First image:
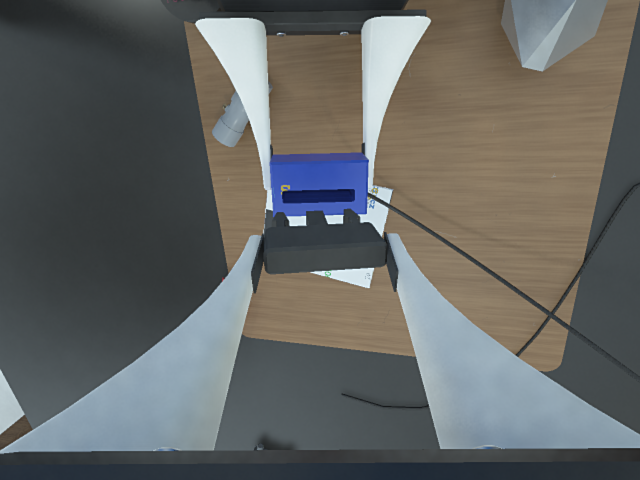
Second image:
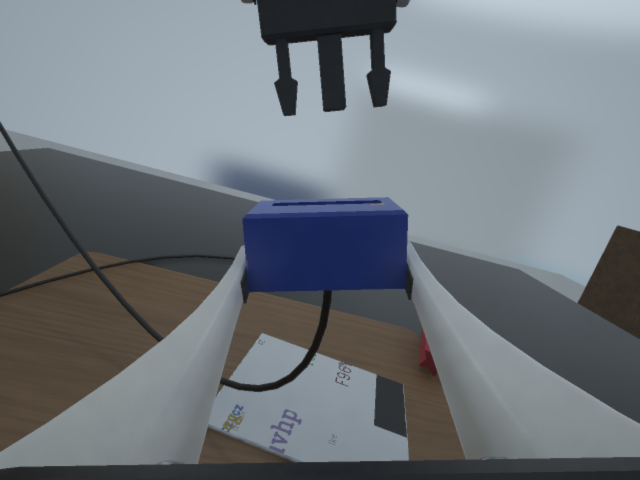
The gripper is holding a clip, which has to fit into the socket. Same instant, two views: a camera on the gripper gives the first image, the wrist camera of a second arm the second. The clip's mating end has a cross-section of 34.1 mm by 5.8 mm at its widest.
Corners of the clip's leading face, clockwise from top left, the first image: (275, 212), (351, 208), (351, 222), (276, 226)
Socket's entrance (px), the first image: (318, 196)
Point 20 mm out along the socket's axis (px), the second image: (325, 137)
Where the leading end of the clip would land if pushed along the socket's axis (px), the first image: (312, 198)
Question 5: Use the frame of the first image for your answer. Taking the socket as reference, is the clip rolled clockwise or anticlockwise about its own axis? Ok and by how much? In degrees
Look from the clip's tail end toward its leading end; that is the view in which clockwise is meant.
0°
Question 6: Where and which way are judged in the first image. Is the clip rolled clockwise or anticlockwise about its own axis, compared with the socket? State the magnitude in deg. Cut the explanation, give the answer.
0°
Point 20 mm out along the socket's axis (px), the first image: (320, 208)
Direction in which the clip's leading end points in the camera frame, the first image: [-0.11, -0.37, 0.92]
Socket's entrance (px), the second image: (326, 203)
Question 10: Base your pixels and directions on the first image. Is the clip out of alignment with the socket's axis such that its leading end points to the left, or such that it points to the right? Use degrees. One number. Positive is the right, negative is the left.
-4
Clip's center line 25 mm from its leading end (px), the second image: (327, 17)
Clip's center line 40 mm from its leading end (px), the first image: (327, 258)
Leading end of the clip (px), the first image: (314, 217)
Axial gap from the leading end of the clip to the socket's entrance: 27.8 mm
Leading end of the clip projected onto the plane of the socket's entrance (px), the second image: (336, 202)
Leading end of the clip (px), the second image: (334, 110)
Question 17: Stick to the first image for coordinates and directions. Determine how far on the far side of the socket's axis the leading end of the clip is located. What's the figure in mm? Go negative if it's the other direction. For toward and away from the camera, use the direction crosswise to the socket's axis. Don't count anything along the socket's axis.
0.7
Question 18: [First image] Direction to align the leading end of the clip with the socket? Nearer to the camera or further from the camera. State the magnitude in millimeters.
Nearer, 0.7 mm
